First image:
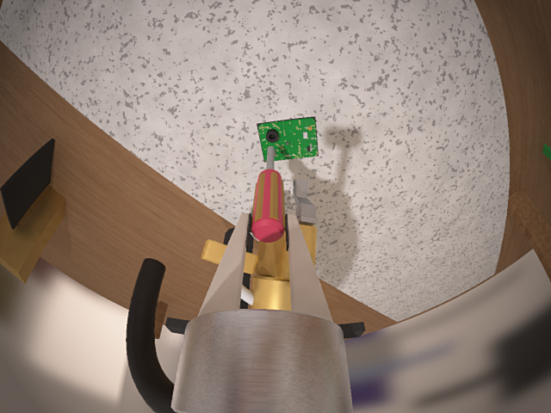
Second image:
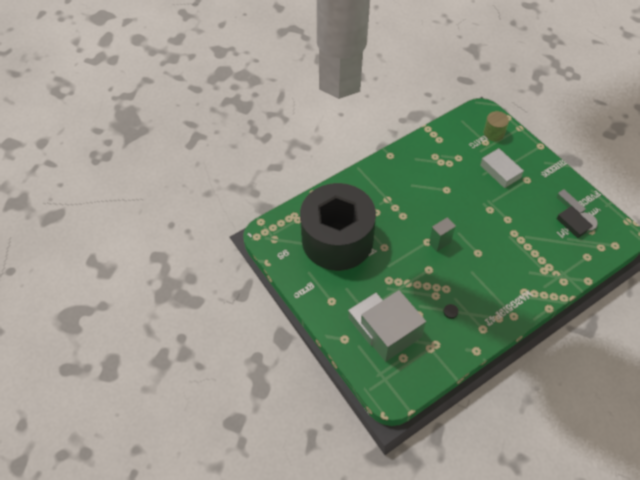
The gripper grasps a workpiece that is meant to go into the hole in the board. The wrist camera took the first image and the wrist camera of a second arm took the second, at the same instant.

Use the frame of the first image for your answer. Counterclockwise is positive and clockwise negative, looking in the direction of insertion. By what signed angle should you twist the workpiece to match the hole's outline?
+10°

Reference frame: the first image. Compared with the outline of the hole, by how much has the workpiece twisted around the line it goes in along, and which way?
Clockwise, 10°.

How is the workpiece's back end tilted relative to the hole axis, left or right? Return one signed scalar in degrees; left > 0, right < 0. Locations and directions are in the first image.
-1

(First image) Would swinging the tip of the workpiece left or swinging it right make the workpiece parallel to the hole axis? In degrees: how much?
Right, 1 degree

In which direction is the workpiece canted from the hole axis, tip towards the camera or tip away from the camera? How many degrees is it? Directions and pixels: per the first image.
Away, 1 degree
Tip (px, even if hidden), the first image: (271, 148)
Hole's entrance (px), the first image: (272, 137)
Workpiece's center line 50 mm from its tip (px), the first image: (270, 166)
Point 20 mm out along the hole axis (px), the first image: (271, 142)
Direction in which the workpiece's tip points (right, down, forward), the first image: [0.01, -0.61, 0.79]
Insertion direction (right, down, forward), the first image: [0.04, -0.62, 0.78]
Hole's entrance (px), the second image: (337, 212)
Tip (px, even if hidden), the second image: (340, 84)
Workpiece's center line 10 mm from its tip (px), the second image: (341, 41)
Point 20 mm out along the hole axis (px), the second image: (338, 158)
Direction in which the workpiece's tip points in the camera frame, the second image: [0.00, 0.57, 0.82]
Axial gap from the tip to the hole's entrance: 41.5 mm
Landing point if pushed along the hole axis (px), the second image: (338, 213)
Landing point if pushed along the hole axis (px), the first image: (272, 137)
